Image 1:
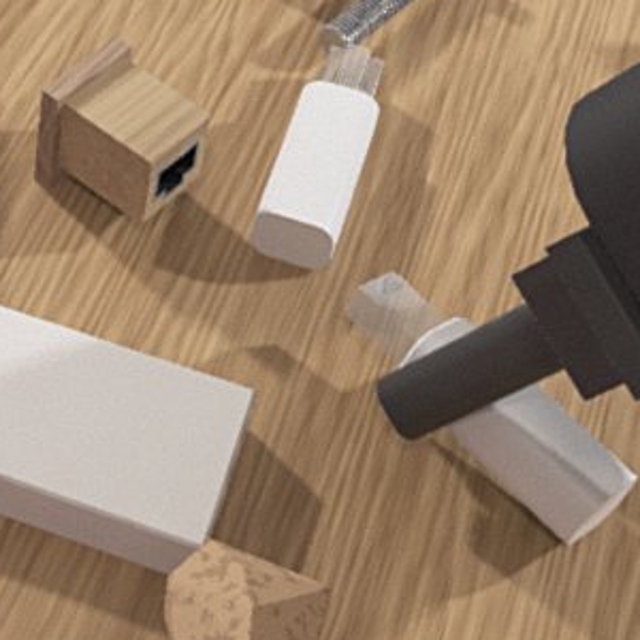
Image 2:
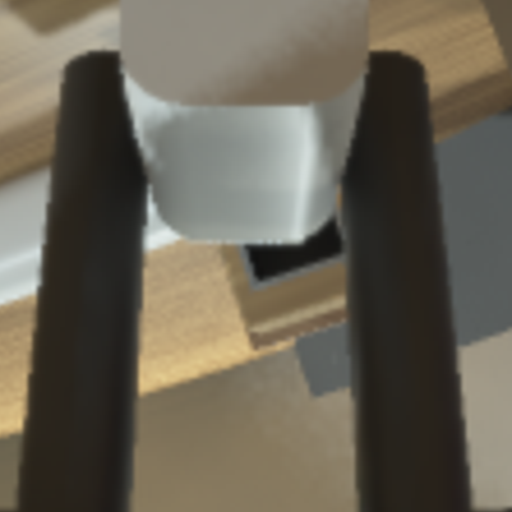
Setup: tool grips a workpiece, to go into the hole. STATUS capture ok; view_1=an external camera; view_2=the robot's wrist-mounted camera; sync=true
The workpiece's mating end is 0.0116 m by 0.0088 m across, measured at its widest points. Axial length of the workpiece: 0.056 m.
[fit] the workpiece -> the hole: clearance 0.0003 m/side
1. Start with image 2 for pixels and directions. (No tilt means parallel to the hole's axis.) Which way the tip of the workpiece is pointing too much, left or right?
It points too much to the left.
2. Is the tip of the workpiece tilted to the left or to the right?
The tip is tilted to the left.
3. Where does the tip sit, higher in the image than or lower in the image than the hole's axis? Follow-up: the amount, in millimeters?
lower, 0.7 mm
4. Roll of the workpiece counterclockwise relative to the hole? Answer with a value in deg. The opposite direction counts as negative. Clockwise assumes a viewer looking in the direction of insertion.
-18
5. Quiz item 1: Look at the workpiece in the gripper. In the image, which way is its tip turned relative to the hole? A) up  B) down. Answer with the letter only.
B
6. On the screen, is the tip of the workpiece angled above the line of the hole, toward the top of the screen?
No
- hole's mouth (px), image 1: x=176, y=169
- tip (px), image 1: x=368, y=291
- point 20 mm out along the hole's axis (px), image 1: x=256, y=224
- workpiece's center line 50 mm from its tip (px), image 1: x=577, y=487
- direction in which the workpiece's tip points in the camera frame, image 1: [-0.61, -0.60, 0.51]
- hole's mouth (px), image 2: x=293, y=242
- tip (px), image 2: x=244, y=210
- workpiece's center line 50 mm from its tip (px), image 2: x=244, y=41
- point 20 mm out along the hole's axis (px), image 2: x=281, y=226
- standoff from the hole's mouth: 44.8 mm
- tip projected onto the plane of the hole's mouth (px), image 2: x=278, y=247
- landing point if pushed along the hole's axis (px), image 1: x=183, y=164
